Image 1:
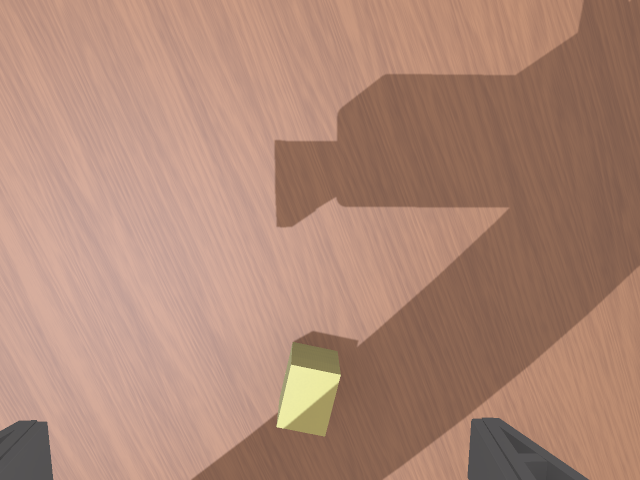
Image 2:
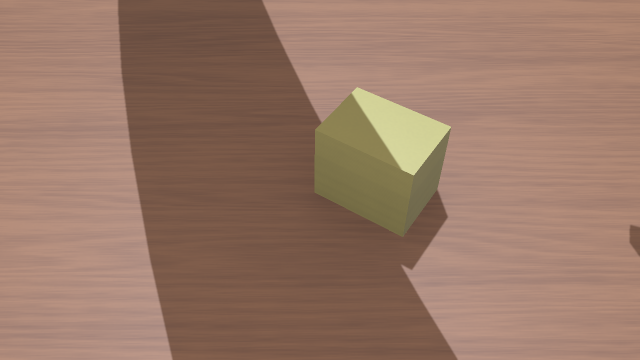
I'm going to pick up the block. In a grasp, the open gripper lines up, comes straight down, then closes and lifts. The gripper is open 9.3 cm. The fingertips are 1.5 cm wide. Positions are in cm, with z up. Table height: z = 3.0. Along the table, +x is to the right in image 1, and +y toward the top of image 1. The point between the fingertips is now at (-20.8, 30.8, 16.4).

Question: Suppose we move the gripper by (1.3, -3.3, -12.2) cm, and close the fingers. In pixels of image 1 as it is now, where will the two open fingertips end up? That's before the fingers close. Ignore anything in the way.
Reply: (213, 359) and (414, 359)

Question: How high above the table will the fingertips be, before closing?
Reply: 1.3 cm

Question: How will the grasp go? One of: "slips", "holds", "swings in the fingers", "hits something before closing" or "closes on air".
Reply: holds
